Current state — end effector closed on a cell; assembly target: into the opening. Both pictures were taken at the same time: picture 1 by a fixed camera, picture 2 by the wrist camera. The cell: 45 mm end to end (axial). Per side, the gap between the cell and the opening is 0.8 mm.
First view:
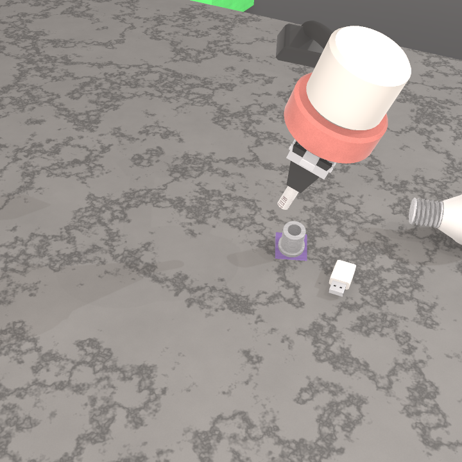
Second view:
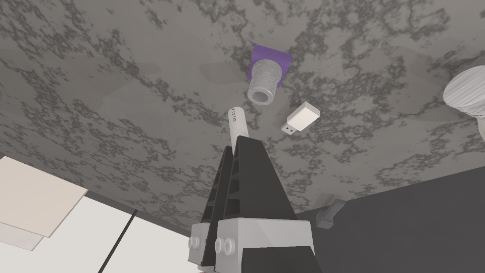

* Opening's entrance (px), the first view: (294, 230)
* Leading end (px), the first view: (282, 205)
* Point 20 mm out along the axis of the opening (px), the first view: (297, 216)
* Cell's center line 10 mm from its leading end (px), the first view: (288, 197)
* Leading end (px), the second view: (236, 112)
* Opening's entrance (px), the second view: (260, 97)
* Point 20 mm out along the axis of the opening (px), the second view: (253, 119)
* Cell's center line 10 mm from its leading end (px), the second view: (237, 123)
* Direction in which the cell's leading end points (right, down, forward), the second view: [-0.13, -0.80, 0.59]
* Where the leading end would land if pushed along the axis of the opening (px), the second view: (244, 85)
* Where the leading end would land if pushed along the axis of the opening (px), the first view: (280, 221)
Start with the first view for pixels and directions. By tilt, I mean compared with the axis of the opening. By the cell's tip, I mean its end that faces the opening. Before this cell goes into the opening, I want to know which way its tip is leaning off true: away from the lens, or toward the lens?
Toward the lens
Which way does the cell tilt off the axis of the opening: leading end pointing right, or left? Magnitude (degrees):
19 degrees left
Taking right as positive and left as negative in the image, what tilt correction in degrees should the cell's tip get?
19°
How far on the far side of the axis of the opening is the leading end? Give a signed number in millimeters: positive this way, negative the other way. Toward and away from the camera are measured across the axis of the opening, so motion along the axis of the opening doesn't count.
6
